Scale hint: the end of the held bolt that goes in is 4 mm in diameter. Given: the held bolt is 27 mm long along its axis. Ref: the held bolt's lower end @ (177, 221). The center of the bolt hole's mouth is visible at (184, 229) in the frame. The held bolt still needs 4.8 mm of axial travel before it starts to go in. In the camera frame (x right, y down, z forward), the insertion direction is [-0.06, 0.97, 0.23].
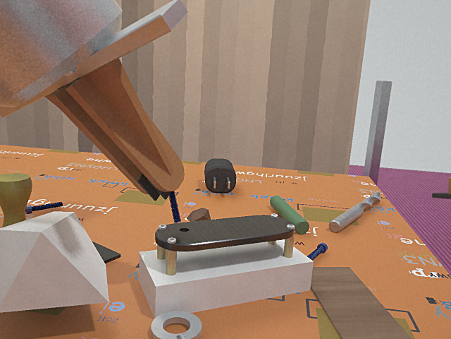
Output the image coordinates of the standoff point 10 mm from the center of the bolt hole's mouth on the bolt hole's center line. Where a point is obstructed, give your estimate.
(184, 211)

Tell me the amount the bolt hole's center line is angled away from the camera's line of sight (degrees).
68

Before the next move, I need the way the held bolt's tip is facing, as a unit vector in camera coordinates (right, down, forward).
[0.20, 0.98, 0.03]

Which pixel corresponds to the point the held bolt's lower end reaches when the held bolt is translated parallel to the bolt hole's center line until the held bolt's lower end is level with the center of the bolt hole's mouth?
(177, 230)

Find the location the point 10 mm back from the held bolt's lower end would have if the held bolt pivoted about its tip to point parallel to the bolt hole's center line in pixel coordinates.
(178, 202)

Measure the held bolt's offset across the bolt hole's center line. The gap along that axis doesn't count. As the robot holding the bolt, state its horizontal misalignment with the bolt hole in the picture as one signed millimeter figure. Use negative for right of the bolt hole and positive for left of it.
+3.4 mm

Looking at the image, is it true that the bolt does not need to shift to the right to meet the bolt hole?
No

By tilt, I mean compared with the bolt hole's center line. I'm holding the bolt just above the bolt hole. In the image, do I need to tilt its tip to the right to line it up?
No

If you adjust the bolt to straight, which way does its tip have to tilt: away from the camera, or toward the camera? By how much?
Away from the camera, 13 degrees

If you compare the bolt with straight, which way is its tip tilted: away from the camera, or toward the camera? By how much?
Toward the camera, 13 degrees
